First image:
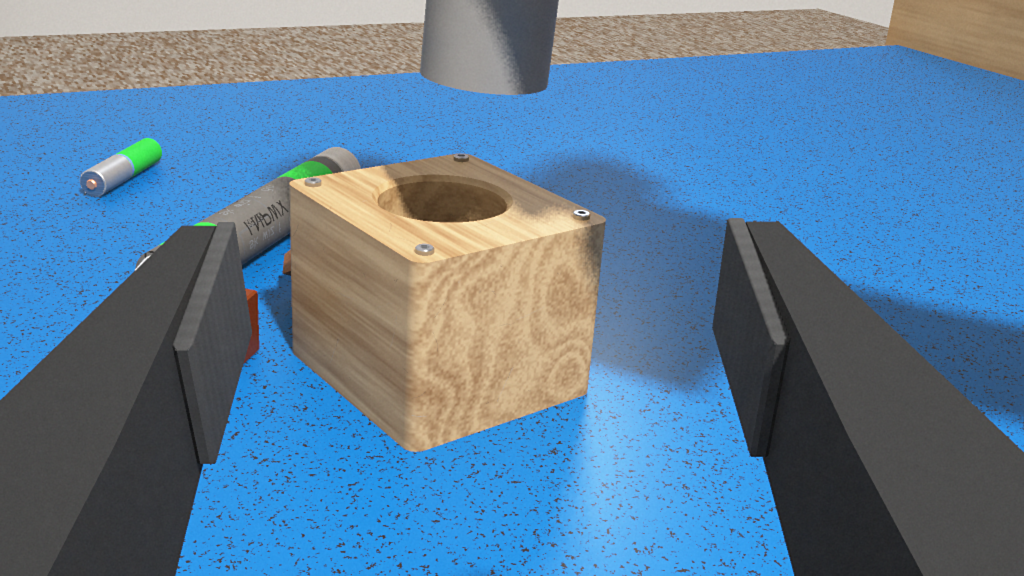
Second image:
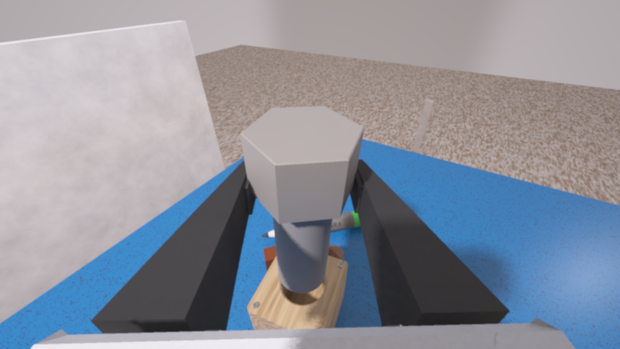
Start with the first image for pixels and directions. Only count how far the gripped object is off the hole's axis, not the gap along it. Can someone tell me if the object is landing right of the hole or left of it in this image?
It's landing right of it.

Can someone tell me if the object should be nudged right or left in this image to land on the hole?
It should be nudged left.

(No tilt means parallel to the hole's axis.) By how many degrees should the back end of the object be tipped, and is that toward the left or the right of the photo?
3°, toward the left.

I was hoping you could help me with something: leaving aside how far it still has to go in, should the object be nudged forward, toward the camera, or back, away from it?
back

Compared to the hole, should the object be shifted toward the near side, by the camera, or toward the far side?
Toward the far side, 5.4 mm.
